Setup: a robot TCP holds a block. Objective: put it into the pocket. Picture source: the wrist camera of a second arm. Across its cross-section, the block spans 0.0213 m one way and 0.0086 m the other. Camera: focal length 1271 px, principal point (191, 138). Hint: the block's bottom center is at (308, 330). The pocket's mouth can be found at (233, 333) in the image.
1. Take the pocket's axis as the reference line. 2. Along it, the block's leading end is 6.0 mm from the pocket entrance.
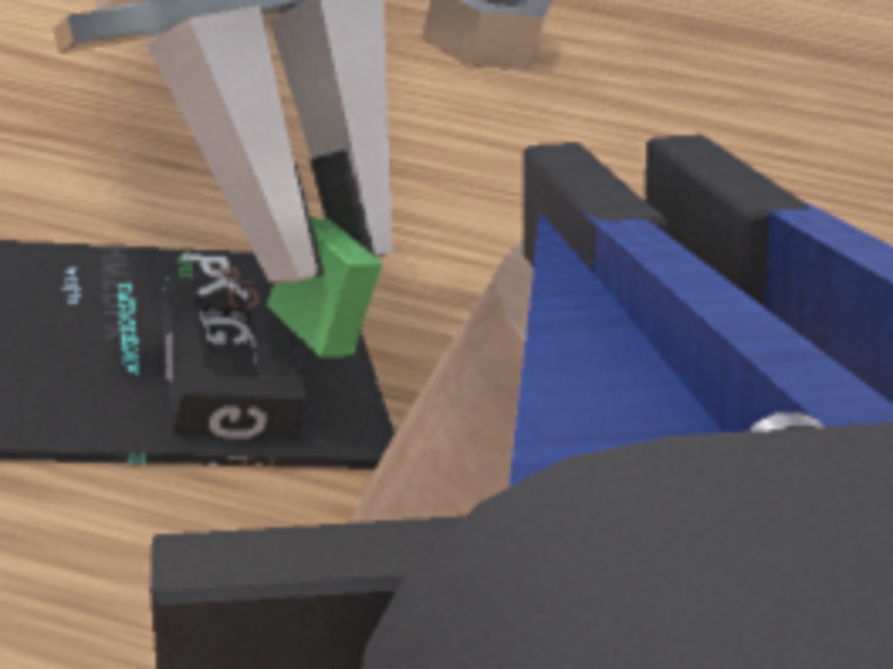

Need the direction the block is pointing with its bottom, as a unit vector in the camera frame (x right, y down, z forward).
[-0.25, 0.92, 0.31]
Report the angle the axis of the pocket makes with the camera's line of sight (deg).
51
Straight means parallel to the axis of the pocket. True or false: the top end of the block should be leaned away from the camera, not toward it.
False
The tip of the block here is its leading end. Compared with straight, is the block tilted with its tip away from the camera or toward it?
It's tilted with its tip toward the camera.
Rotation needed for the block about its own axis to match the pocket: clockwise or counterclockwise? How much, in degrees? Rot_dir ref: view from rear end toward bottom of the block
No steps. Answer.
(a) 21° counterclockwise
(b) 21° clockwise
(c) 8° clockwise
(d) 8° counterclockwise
b
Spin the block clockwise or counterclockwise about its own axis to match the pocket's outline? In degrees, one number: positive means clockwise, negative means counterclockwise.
21
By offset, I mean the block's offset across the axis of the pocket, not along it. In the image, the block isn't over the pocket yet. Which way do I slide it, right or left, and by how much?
Left, 15.4 mm
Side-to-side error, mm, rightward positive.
15.4 mm
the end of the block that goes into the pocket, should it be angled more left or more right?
right
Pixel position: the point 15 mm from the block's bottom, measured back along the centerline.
(329, 266)
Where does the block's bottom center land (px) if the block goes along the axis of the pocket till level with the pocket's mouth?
(303, 352)
